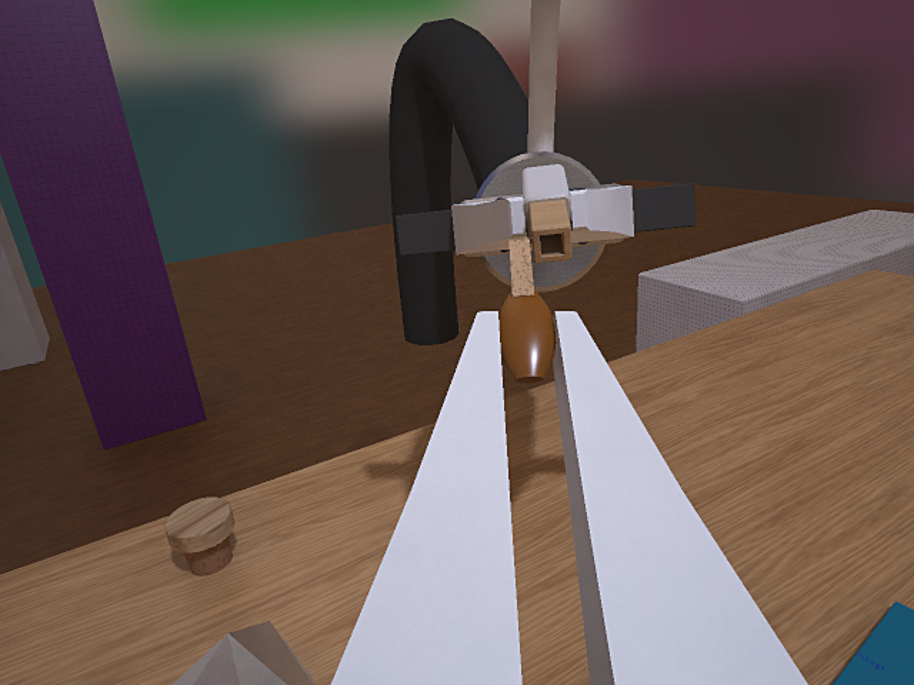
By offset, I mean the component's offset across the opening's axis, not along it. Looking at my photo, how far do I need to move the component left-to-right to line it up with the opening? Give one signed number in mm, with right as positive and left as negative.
+8.3 mm
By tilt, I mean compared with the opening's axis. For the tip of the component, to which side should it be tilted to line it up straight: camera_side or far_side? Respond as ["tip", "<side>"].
["tip", "far_side"]
